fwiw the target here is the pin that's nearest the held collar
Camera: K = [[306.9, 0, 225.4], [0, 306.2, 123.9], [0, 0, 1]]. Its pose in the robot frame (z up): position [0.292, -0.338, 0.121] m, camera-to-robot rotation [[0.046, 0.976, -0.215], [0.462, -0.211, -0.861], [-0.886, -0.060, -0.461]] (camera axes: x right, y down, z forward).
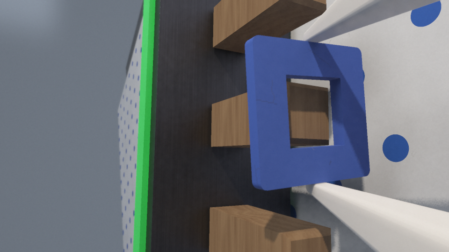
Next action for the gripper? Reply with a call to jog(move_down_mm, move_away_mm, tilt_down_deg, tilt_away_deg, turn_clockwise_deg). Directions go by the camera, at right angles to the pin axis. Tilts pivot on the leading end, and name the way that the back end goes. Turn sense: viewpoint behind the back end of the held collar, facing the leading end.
jog(0.4, 3.5, -1, 1, 5)

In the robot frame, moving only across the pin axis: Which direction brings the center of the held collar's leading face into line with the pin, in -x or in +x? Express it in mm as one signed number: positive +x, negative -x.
-0.3

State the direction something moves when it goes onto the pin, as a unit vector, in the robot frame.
[-0.13, -0.99, 0.00]

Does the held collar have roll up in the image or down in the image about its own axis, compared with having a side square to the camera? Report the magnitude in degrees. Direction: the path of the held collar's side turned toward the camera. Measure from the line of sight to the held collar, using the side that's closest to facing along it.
Up, 6°

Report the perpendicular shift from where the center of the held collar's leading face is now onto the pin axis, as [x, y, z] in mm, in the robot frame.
[-0.3, 0.0, -3.5]
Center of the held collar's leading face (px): (306, 113)
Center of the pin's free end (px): (310, 113)
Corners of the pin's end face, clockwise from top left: (289, 85), (328, 91), (329, 139), (290, 137)
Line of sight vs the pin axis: 44°
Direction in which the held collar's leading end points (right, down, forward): [-0.45, 0.06, 0.89]
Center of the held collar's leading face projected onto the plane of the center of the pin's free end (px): (302, 113)
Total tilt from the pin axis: 2°
